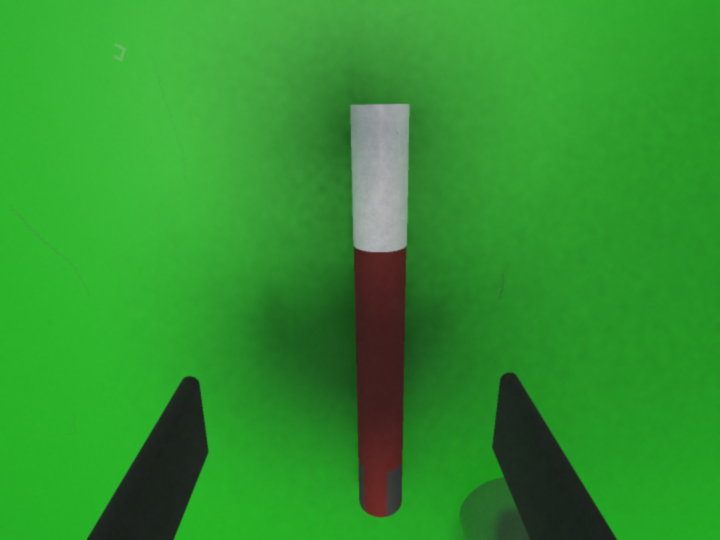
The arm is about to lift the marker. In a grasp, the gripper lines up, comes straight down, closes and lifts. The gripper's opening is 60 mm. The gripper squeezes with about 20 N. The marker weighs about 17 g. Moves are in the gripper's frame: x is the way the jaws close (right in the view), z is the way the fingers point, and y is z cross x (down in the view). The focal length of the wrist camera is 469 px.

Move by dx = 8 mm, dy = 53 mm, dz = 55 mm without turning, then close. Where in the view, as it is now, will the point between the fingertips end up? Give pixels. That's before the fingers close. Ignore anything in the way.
(374, 439)

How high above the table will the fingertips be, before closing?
8 mm

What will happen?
It's held firmly, and lifts cleanly.

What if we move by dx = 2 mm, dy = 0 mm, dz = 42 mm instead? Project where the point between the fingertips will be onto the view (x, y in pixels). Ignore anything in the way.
(357, 323)

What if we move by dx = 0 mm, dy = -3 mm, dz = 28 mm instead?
(350, 337)
